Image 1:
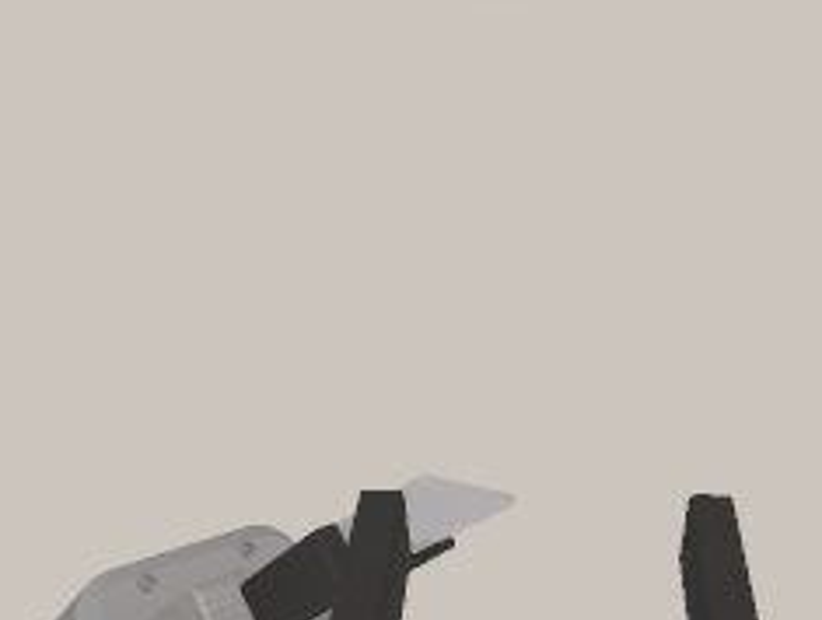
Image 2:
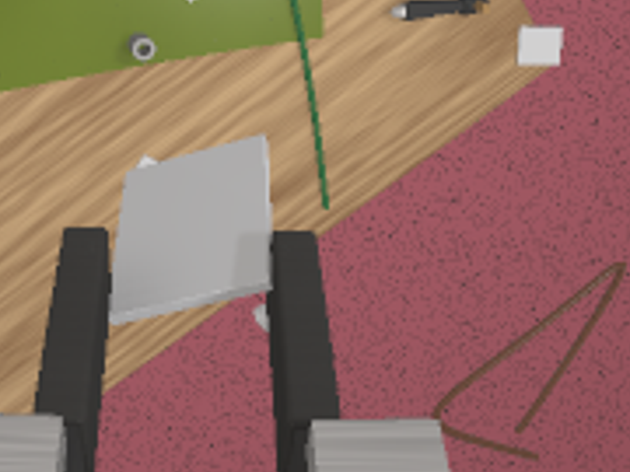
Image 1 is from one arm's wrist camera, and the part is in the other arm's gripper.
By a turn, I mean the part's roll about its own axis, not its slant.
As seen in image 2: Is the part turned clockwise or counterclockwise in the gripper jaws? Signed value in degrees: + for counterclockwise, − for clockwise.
22
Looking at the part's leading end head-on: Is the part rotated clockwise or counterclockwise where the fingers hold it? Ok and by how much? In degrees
22 degrees clockwise
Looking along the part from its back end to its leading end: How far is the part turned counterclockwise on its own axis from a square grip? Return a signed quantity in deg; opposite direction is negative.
22
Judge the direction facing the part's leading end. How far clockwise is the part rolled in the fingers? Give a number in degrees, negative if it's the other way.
22
